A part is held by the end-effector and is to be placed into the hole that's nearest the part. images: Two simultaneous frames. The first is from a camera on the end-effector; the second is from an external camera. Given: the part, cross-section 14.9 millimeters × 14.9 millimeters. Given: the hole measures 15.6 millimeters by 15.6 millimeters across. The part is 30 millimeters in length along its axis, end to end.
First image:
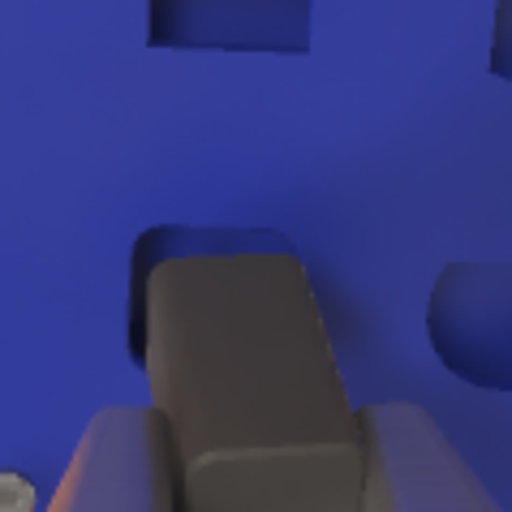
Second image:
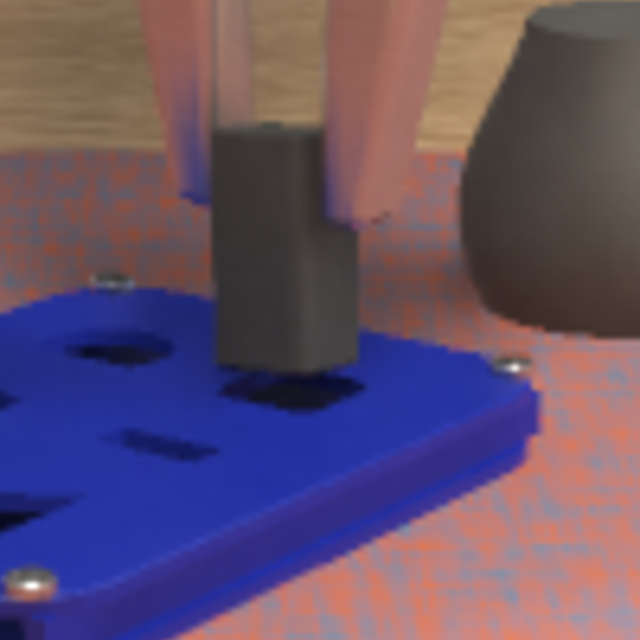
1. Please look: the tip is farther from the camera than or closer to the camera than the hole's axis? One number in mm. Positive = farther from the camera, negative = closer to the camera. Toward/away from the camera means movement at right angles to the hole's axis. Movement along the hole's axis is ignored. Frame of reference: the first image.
0
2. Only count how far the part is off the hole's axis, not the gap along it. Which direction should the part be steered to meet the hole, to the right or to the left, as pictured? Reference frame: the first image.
It should be steered to the left.
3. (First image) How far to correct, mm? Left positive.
1 mm
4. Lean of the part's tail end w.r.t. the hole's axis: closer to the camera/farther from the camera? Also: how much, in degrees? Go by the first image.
farther, 8°
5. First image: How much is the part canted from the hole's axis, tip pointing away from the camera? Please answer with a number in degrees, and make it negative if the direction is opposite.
-8
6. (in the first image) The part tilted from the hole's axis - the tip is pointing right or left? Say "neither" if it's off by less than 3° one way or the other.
left
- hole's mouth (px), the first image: (211, 302)
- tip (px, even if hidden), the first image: (224, 318)
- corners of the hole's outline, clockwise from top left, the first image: (135, 226), (297, 232), (284, 376), (127, 370)
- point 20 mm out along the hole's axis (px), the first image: (222, 401)
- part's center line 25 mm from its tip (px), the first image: (264, 481)
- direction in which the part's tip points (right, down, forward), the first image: [-0.09, -0.43, 0.90]
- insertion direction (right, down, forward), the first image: [0.00, -0.31, 0.95]
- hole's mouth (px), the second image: (293, 388)
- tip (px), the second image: (286, 365)
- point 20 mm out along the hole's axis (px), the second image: (291, 239)
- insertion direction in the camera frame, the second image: [-0.04, 0.91, 0.41]
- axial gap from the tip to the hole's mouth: 3 mm
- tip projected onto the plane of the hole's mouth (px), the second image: (287, 386)
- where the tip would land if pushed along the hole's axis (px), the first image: (223, 305)
